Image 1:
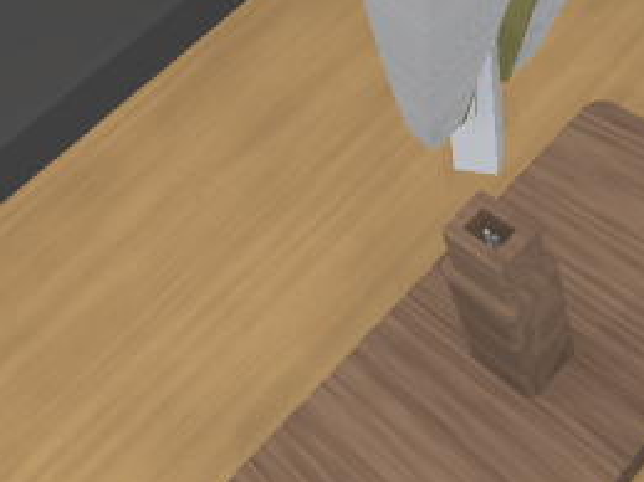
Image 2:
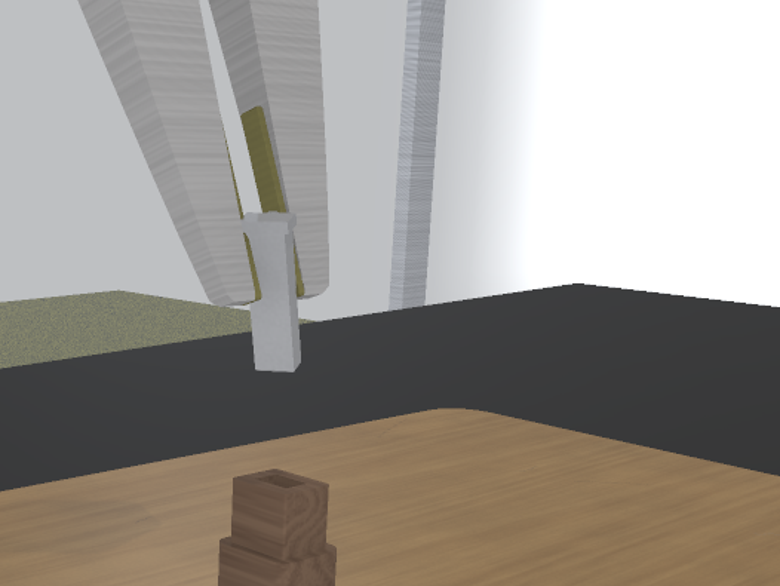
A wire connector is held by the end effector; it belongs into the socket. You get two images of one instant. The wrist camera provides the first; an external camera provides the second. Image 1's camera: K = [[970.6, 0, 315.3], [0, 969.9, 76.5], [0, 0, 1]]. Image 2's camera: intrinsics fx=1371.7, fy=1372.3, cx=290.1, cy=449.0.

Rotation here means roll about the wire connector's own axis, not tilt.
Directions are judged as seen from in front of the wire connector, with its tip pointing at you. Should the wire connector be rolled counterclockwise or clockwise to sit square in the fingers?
Counterclockwise
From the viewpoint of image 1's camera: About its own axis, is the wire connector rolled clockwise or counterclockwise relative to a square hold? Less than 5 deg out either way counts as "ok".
Counterclockwise
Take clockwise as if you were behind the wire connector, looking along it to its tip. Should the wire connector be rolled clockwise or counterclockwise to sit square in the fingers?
Clockwise
